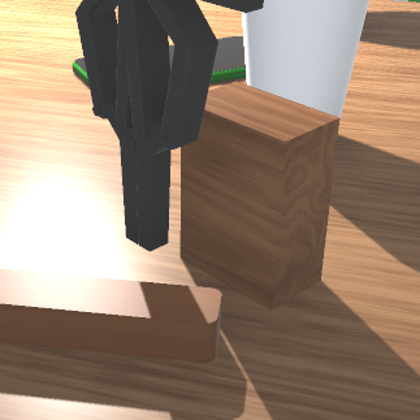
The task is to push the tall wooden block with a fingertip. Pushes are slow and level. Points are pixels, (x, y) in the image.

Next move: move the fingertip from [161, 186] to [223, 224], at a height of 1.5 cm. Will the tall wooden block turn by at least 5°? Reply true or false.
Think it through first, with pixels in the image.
In the image, it goes mostly right.
The center of mass is at [253, 193]. Projected to the push's height, it's at [250, 240].
The push's line passes through the center of mass.
Pushing right, through the center of mass, slides it with almost no turn.
Answer: false
